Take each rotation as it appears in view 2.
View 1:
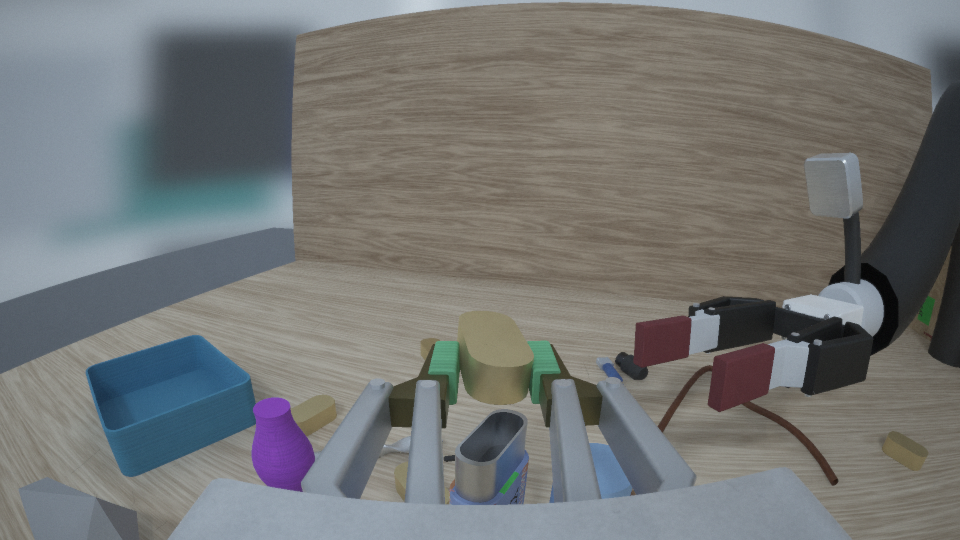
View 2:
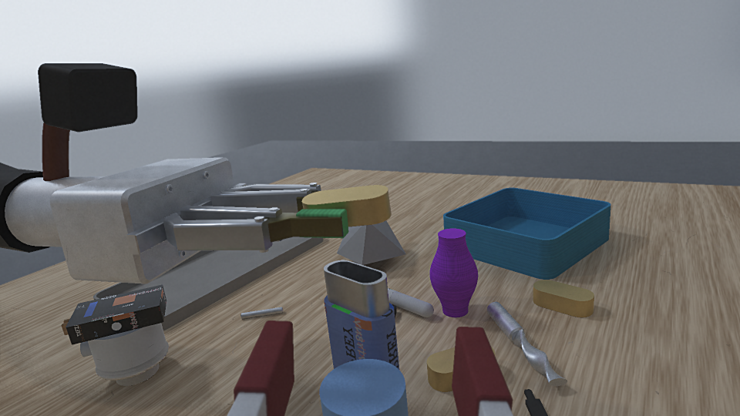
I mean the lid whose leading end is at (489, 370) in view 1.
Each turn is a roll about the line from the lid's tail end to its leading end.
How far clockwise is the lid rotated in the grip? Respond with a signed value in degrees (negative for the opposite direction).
-9
